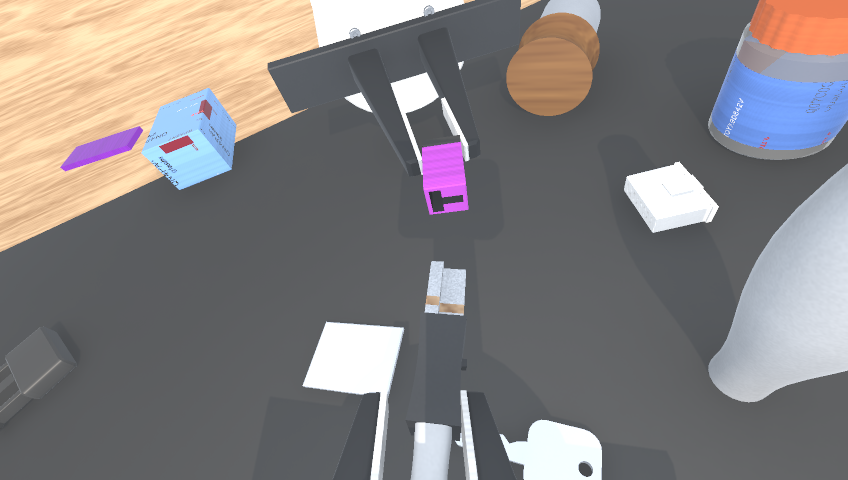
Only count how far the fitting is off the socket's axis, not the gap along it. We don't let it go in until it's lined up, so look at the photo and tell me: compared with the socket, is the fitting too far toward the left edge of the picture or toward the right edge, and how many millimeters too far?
Toward the left edge, 1.2 mm
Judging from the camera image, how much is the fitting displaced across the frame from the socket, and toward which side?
1.2 mm toward the left
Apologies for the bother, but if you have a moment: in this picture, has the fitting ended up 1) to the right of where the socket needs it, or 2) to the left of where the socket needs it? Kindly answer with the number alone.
2
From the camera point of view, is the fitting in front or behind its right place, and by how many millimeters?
Behind, 5.0 mm
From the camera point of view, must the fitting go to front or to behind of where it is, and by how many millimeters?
To front, 5.0 mm
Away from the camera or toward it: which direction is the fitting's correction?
Toward the camera.
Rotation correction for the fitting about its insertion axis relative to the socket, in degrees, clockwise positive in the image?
-6
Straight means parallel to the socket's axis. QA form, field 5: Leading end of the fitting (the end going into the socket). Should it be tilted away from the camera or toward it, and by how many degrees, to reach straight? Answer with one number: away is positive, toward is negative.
-5°
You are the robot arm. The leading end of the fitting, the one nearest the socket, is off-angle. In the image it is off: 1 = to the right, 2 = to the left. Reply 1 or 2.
1
